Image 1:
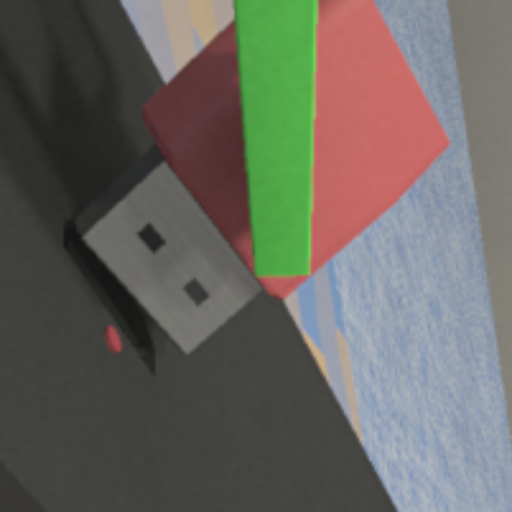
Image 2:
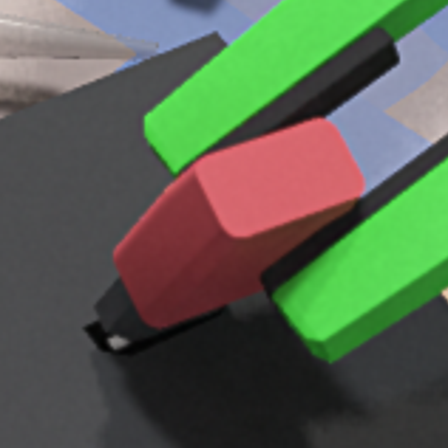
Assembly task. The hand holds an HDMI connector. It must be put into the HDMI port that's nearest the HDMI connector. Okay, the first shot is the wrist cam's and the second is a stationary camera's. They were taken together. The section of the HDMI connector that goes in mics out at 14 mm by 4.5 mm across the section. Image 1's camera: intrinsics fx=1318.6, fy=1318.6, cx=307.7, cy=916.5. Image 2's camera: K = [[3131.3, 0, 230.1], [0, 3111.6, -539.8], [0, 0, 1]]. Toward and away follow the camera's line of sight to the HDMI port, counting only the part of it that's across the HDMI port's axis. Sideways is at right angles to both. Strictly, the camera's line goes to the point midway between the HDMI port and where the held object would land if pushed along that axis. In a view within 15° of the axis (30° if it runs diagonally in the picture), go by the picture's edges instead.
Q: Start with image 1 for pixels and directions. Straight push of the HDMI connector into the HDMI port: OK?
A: Not yet. Swing the HDMI connector's rear end 18 degrees down in the image and 12 degrees toward the camera, pivoting on its leading end. Then push it straight in.
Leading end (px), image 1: (128, 286)
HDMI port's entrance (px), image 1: (112, 293)
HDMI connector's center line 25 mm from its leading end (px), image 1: (367, 69)
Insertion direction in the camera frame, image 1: [-0.92, 0.19, 0.35]
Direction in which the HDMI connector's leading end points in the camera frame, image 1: [-0.79, 0.54, 0.29]
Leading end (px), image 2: (163, 306)
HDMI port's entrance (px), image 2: (162, 316)
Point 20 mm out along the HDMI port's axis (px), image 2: (182, 172)
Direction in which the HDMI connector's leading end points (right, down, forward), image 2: [-0.40, 0.61, 0.69]
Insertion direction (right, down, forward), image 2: [-0.10, 0.82, 0.57]
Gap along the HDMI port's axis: 1.5 mm
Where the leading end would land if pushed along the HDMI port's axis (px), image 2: (162, 317)
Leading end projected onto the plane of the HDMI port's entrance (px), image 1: (112, 292)
